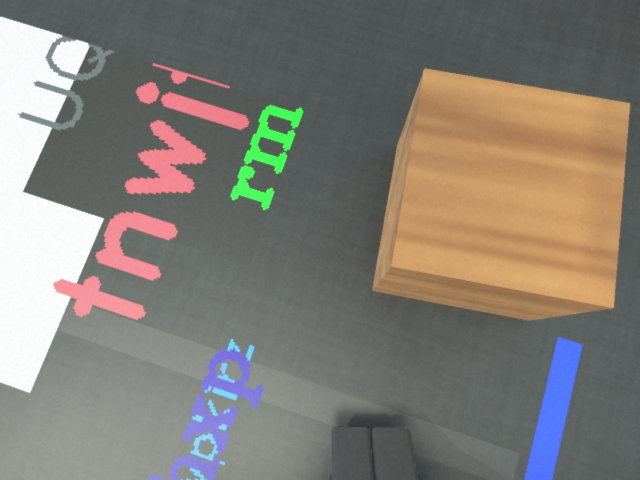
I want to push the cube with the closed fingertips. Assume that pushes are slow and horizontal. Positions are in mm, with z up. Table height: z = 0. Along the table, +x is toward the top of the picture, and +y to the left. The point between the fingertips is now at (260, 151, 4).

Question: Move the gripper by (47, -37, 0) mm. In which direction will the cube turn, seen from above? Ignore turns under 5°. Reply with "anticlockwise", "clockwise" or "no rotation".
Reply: anticlockwise
